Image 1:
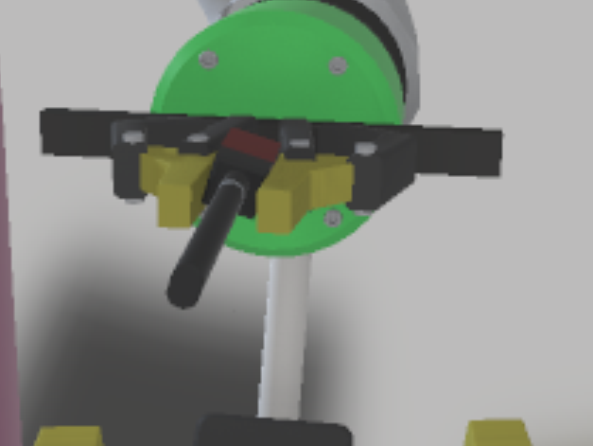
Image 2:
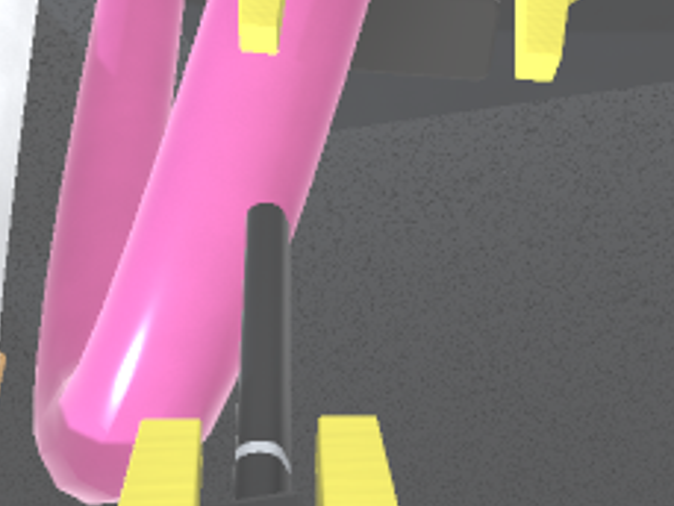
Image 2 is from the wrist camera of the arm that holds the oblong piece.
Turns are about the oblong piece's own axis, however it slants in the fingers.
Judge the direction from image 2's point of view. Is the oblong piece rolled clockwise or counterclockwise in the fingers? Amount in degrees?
17 deg counterclockwise
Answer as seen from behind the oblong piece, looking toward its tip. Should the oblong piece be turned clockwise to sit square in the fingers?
Yes
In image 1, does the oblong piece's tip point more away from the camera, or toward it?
Toward
